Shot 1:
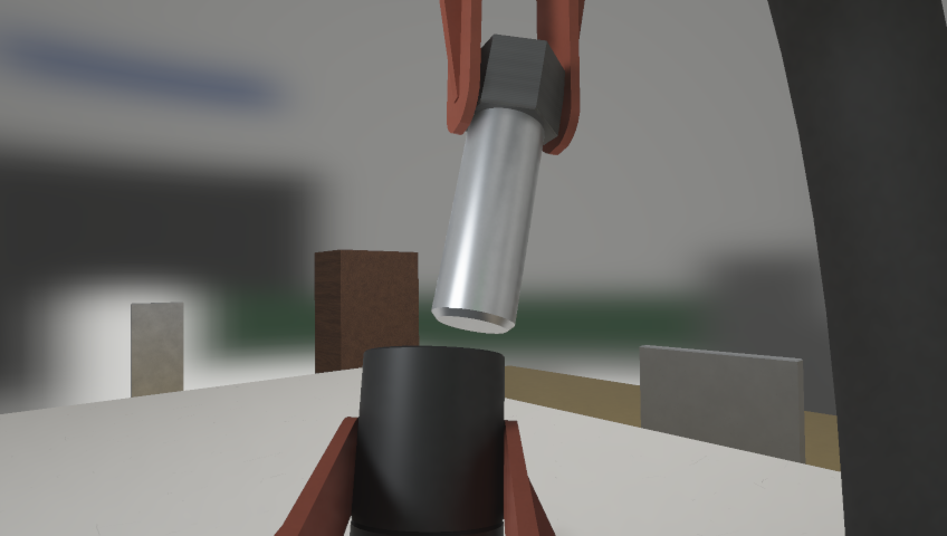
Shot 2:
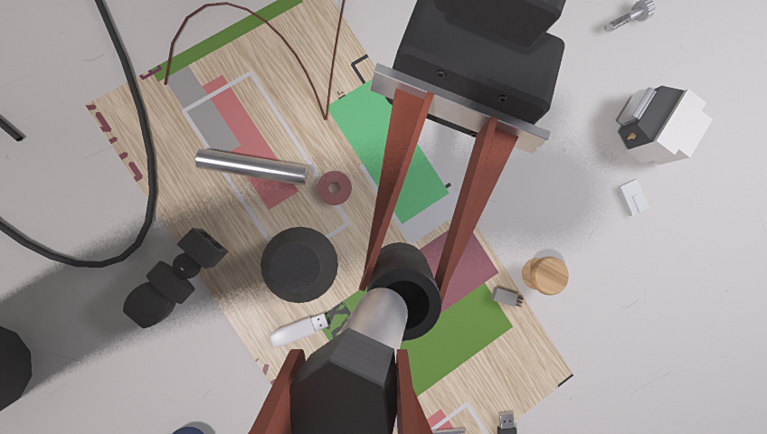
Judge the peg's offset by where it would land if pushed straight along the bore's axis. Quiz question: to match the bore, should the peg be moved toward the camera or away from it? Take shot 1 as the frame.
Toward it

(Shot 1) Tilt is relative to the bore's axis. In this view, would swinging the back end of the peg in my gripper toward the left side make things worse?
No

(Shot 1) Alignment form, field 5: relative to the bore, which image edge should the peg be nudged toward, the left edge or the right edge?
Left edge
